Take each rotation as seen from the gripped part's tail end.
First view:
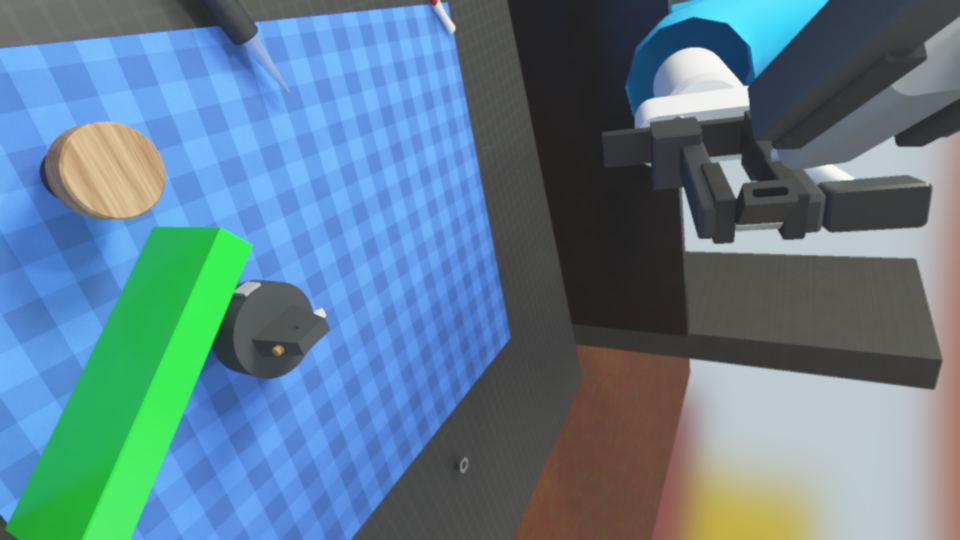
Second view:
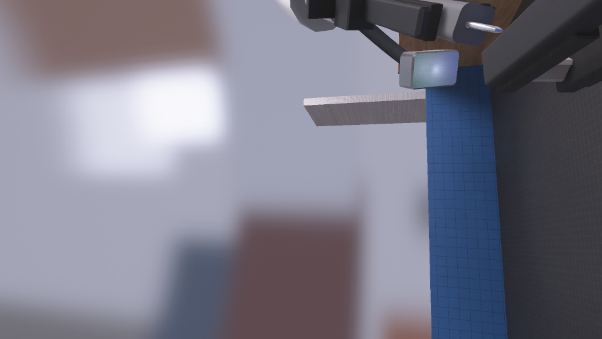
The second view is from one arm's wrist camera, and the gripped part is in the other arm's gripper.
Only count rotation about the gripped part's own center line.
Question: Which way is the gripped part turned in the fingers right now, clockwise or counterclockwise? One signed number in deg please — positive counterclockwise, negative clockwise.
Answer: 8
